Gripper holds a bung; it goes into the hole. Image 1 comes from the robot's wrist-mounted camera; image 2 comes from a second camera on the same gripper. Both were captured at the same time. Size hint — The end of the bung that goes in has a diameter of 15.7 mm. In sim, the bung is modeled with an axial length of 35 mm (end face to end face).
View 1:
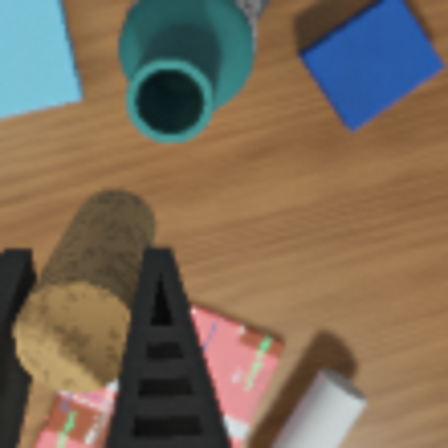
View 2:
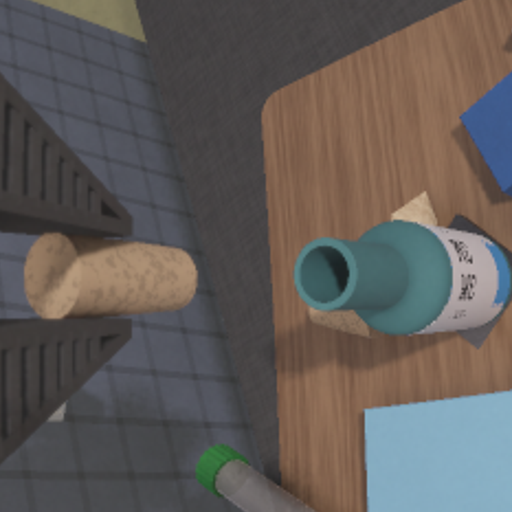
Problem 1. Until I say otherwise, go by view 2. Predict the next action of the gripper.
Move the bung 2.6 mm toward the top of the picture and 1.0 mm to the far side. Then guide it straight in.
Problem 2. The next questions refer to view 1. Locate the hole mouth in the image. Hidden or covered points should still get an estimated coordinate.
(169, 101)
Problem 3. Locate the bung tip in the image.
(115, 226)
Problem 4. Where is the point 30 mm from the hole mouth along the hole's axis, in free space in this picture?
(155, 145)
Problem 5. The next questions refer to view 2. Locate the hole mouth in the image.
(323, 274)
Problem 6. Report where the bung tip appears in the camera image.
(172, 279)
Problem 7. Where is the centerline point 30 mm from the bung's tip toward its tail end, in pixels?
(71, 276)
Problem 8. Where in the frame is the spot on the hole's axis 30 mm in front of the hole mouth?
(265, 271)
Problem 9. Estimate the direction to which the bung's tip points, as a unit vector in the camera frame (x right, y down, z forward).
[0.64, 0.00, 0.77]
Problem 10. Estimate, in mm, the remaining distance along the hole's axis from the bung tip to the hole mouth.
67.5 mm
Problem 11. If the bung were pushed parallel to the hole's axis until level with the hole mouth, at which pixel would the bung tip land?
(326, 283)
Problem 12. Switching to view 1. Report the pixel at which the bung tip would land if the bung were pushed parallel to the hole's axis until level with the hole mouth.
(159, 105)
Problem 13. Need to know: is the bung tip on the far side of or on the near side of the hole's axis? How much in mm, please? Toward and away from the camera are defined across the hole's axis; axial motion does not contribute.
Far side, 1.7 mm
